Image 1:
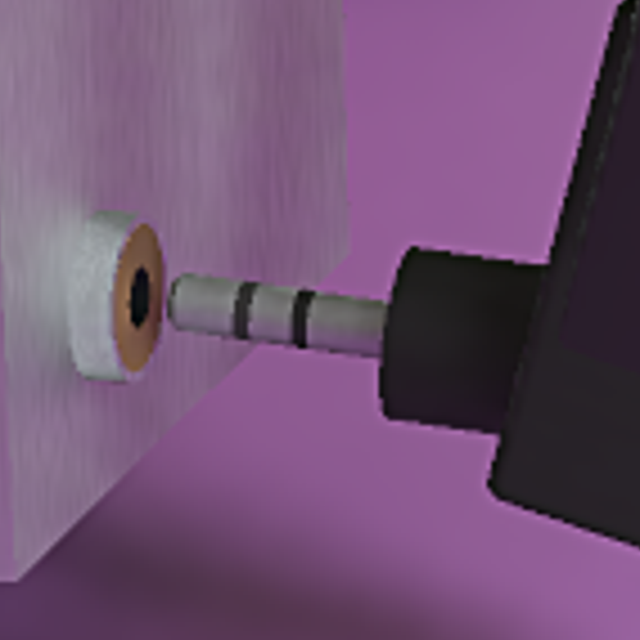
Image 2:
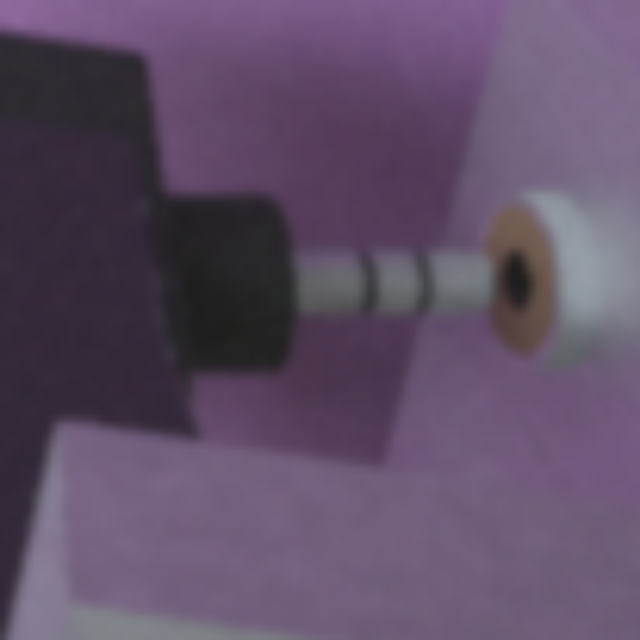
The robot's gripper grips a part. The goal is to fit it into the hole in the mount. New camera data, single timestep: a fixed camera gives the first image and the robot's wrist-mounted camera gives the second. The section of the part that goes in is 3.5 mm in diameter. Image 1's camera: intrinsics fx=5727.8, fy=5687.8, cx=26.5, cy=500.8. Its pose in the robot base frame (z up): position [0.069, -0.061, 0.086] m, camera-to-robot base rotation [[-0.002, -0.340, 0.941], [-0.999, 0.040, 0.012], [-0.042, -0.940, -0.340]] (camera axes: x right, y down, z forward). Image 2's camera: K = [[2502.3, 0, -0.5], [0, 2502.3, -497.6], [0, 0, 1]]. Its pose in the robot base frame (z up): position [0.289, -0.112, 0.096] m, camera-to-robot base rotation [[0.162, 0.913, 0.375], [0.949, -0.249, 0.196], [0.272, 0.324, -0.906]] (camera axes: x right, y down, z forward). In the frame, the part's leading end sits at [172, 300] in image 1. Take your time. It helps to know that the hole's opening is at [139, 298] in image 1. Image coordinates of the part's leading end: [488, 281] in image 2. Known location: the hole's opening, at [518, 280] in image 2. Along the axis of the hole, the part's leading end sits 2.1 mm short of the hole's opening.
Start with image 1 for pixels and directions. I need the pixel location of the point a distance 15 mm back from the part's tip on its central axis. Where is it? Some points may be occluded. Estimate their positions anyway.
[416, 335]
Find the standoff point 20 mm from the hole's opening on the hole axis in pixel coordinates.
[461, 321]
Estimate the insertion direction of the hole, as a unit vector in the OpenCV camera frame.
[-0.94, -0.08, 0.34]
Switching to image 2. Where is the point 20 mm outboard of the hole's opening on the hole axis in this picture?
[218, 284]
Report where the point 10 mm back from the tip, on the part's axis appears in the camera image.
[332, 283]
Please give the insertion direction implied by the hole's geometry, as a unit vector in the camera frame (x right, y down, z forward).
[0.95, 0.09, 0.31]
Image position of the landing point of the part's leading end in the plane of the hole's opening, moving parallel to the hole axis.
[517, 281]
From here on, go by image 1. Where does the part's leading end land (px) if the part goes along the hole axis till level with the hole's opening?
[139, 297]
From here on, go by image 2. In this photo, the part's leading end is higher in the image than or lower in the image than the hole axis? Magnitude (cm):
lower, 0.01 cm
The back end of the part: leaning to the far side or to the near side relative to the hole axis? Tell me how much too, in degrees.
far side, 6.4°
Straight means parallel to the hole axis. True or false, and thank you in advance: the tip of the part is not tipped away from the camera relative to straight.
True
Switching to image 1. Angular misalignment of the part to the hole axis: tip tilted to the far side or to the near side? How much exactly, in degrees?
near side, 5.0°
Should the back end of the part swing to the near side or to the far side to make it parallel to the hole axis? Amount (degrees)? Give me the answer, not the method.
near side, 5.0°
